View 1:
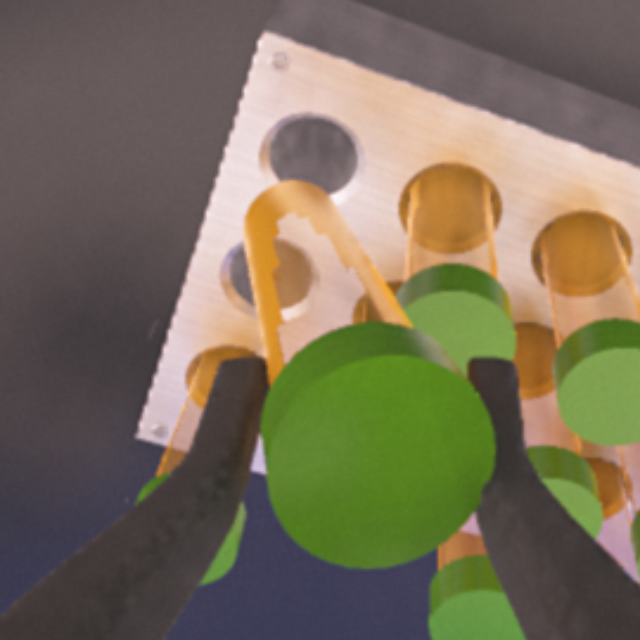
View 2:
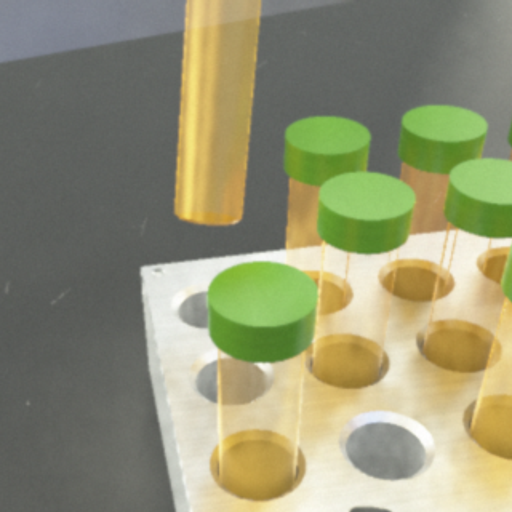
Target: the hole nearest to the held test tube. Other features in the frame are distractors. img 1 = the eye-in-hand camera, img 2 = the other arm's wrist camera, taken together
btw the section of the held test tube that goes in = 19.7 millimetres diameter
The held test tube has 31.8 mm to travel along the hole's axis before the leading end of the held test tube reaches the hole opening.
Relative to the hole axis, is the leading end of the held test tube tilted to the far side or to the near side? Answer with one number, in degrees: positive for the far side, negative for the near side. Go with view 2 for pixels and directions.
-19.2

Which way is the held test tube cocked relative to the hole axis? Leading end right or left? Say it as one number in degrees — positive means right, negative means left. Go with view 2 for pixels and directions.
-5.5

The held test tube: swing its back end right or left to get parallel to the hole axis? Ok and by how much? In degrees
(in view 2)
5.5° left

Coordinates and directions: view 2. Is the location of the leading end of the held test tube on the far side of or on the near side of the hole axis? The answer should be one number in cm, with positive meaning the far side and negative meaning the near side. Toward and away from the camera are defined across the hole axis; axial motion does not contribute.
0.00
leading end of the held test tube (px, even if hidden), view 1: [292, 227]
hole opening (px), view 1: [312, 161]
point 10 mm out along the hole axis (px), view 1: [306, 180]
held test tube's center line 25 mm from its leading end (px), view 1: [306, 262]
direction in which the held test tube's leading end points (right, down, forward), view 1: [-0.25, -0.21, 0.94]
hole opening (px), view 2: [210, 304]
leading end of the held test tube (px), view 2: [208, 218]
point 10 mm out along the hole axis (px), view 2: [209, 279]
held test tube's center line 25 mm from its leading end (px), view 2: [214, 130]
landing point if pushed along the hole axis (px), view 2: [210, 304]
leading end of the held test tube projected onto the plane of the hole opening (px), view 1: [312, 161]
